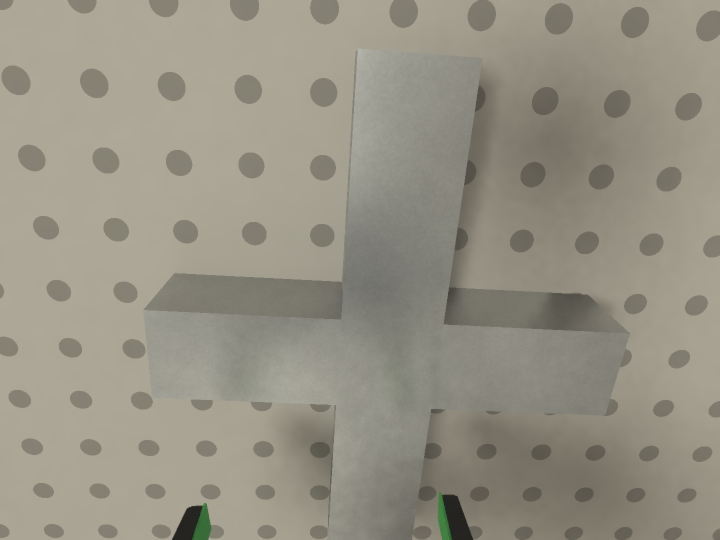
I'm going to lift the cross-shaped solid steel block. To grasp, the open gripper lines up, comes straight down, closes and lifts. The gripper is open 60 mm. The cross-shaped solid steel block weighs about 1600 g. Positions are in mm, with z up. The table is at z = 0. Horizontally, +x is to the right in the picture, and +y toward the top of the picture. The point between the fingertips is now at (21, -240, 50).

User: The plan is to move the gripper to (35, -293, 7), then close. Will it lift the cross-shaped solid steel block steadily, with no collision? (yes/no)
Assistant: no
